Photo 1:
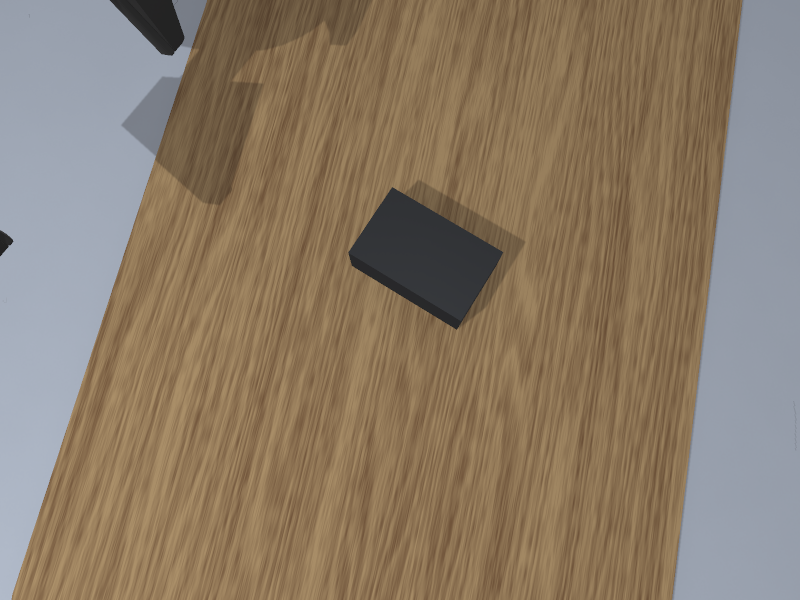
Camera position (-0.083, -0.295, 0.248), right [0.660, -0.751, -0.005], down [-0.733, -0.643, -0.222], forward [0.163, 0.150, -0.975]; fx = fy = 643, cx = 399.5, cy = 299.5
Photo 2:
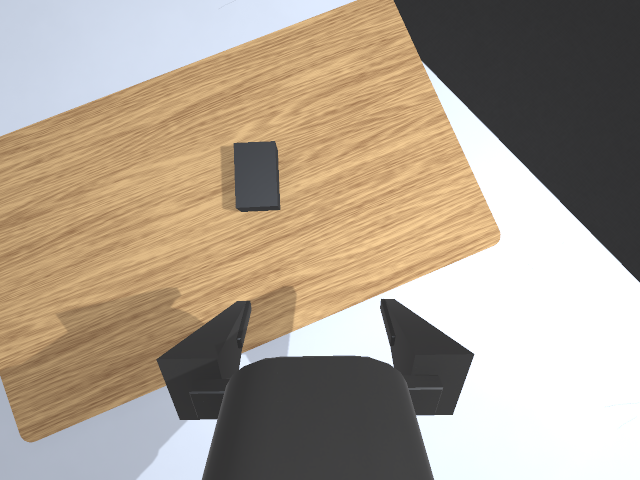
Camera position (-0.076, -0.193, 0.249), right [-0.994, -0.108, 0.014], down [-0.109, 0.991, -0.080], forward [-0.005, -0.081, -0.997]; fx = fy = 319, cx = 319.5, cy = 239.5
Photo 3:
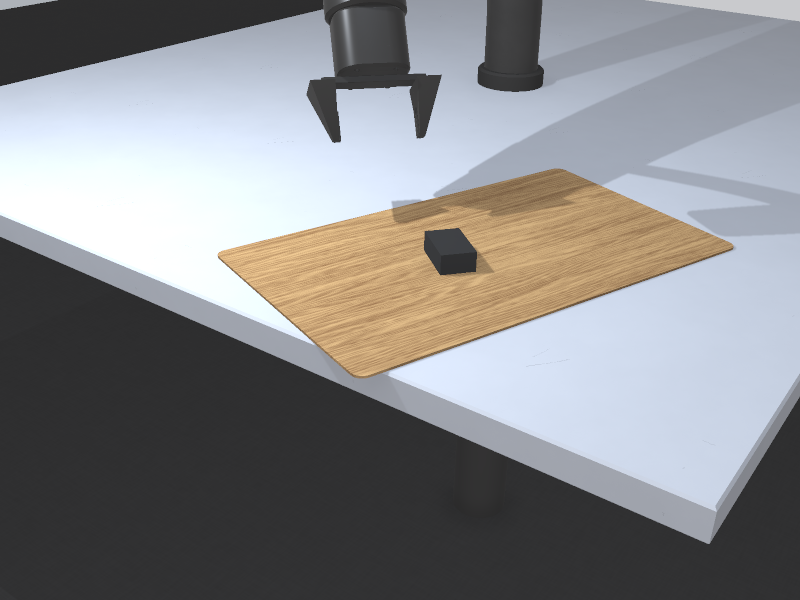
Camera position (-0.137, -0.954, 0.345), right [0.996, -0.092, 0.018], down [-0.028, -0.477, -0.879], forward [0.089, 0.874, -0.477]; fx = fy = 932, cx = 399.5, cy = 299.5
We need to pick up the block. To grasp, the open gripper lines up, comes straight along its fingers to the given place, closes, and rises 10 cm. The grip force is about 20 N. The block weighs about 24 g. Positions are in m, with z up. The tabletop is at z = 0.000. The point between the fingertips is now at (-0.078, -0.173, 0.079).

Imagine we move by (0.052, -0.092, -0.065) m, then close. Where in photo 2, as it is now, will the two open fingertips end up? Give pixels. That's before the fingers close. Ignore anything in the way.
(215, 162) and (305, 162)

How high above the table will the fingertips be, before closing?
0.014 m

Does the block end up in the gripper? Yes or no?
Yes

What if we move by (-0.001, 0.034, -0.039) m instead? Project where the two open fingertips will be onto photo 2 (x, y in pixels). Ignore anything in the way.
(258, 350) and (364, 348)

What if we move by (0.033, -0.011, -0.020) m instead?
(204, 276) and (319, 274)

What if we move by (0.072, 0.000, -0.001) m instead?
(115, 289) and (244, 287)

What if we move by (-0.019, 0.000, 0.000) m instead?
(287, 308) and (416, 306)
